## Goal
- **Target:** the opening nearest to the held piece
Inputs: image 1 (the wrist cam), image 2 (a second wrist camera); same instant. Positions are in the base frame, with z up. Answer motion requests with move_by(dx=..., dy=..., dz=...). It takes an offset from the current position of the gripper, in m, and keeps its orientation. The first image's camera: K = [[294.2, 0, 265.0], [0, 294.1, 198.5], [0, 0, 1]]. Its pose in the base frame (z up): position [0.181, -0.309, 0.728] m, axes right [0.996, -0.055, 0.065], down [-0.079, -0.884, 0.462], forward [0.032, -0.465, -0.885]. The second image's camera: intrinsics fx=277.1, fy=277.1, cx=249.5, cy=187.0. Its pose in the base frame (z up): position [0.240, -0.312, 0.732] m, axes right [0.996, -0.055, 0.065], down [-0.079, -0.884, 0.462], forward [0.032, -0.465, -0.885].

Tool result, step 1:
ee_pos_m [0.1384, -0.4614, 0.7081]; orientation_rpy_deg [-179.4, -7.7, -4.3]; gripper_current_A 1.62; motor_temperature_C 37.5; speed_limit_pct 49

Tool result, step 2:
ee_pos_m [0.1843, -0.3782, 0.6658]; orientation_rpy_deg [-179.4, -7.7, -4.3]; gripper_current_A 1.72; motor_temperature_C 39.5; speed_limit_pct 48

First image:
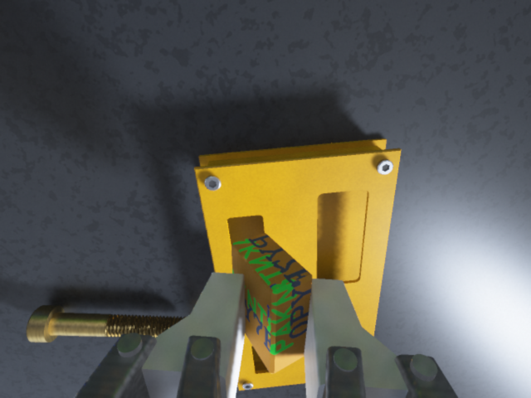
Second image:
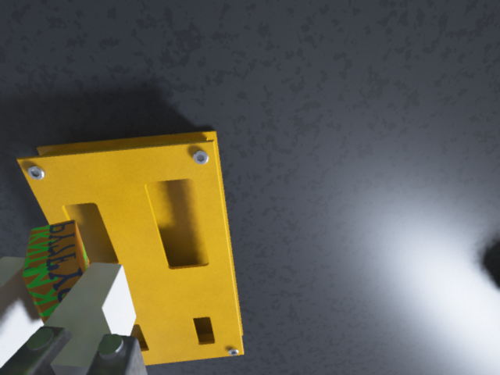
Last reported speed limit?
48%

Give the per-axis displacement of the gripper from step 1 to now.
[0.0459, 0.0832, -0.0423]

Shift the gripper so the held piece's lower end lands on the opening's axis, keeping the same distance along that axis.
move_by(dx=0.0000, dy=-0.0039, dz=0.0000)
